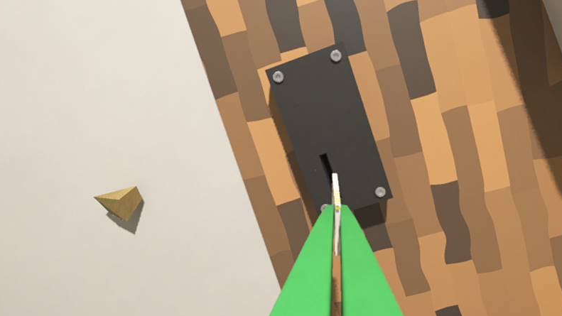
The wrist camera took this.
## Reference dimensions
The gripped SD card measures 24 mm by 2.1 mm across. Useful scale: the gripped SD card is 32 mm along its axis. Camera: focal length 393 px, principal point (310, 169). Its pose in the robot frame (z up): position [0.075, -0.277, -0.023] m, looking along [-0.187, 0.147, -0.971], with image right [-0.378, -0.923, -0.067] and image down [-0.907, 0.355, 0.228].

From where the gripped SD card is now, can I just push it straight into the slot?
No. Swing the gripped SD card's back end 2.9 degrees to the left and 8.5 degrees toward the top of the picture, pivoting on its leading end. Turn it 18.8 degrees anticlockwise, as seen from its back end. Move the gripped SD card 2.3 mm to the left and 4.2 mm toward the top of the picture. Then push it straight in.
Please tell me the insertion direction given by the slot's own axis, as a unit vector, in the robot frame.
[0.00, 0.00, -1.00]
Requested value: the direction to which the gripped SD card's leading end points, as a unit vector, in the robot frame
[0.16, -0.01, -0.99]
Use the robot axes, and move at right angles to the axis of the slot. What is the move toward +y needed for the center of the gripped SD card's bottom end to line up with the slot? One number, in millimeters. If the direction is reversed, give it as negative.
0.5
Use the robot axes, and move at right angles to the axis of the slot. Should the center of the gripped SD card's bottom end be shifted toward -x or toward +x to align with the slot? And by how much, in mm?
4.7 mm +x
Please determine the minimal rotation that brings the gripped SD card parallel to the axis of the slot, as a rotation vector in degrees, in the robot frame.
[1, 9, 0]
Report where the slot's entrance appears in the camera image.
(330, 177)
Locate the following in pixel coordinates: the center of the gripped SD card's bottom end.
(334, 196)
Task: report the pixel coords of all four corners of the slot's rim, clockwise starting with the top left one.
(319, 155), (326, 153), (341, 198), (334, 200)
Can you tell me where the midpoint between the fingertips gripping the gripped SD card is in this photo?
(336, 213)
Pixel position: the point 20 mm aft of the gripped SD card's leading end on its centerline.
(336, 216)
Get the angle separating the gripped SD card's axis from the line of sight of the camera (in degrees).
25.8
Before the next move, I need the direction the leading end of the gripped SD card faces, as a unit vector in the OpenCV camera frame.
[0.02, -0.37, 0.93]
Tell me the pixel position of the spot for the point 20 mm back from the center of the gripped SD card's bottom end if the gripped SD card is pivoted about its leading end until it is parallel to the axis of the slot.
(334, 210)
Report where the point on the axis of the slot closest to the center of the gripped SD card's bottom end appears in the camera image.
(329, 188)
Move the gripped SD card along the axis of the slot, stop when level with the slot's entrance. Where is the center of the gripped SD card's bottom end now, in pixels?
(334, 185)
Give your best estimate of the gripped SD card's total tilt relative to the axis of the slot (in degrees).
9.0
